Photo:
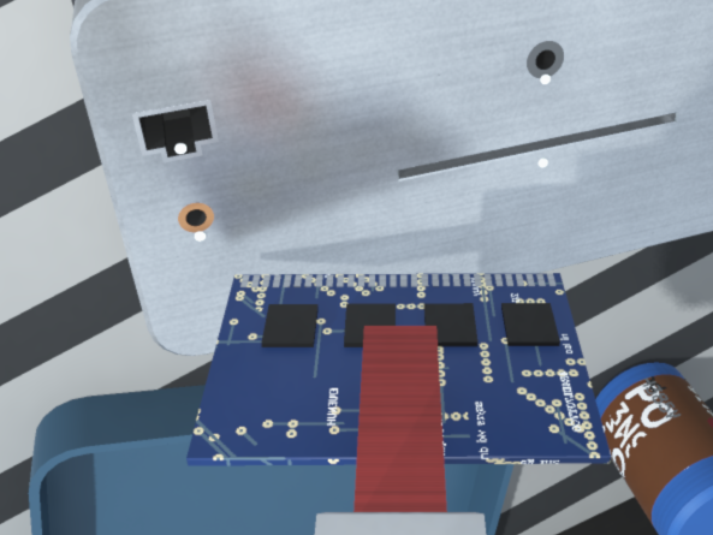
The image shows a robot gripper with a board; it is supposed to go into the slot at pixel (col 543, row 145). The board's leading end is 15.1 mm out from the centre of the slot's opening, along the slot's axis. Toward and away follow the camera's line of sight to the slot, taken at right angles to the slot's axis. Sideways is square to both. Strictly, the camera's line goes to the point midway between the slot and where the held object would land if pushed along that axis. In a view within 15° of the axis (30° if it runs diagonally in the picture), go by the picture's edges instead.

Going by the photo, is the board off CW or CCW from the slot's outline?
It's off 3.6° CW.
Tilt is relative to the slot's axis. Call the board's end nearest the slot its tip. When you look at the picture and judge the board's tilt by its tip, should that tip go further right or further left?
The tip should go further left.
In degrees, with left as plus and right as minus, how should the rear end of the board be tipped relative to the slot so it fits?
-13.9°
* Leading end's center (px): [397, 276]
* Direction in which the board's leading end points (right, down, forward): [-0.01, -0.48, 0.88]
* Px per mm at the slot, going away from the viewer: 3.8
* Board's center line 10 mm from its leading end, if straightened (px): [412, 309]
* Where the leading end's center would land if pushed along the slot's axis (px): [377, 232]
